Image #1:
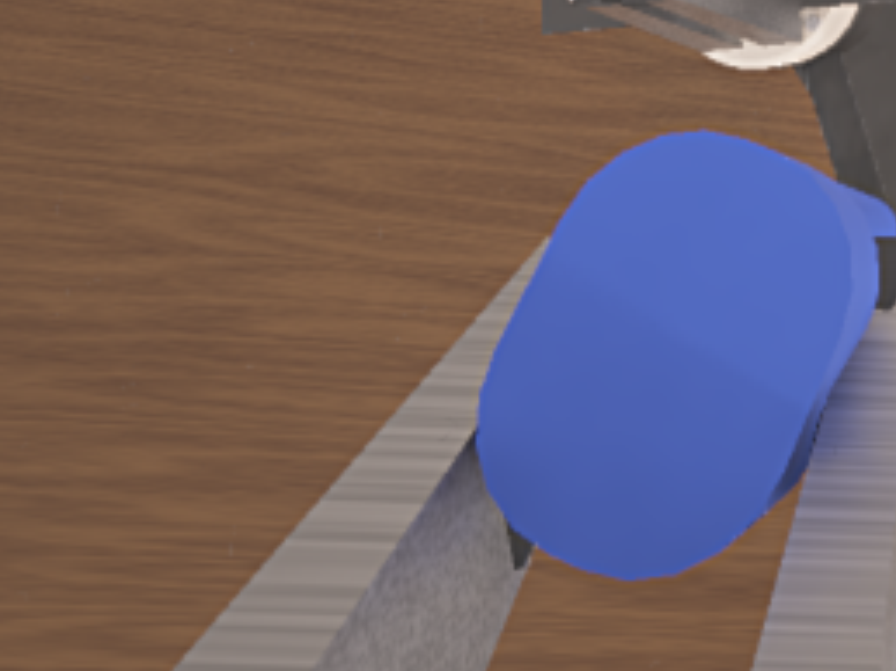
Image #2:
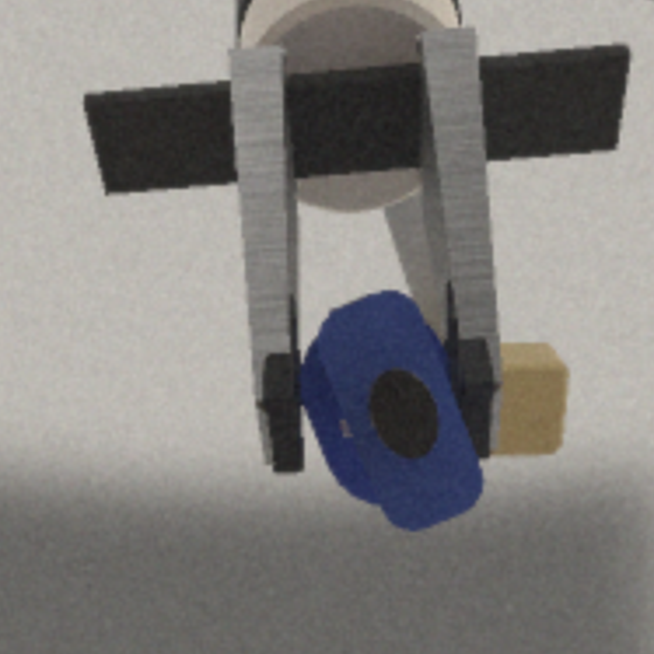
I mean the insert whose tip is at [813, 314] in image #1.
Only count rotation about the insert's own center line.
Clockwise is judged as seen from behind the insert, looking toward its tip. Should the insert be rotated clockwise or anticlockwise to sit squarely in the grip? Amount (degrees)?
Anticlockwise, 18 deg

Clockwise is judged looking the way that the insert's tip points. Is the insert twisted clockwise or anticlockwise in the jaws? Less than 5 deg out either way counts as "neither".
Clockwise

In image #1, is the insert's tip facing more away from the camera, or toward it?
Away

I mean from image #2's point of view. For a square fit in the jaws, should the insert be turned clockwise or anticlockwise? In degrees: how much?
Clockwise, 18 deg

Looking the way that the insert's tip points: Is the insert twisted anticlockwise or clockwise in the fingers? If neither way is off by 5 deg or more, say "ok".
Clockwise
